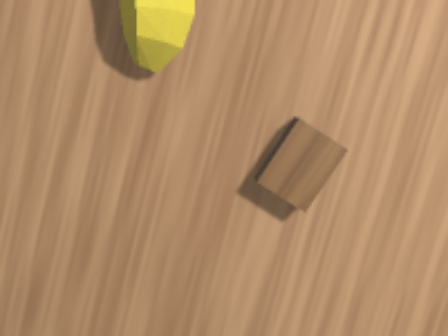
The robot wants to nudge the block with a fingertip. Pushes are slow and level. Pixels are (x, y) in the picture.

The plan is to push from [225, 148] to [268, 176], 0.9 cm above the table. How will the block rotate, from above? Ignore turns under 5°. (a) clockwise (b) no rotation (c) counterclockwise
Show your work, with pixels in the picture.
In the picture, it goes mostly right.
The center of mass is at [299, 164].
The push's line passes below the center of mass.
Pushing right, below the center of mass, turns it counterclockwise.
Answer: c
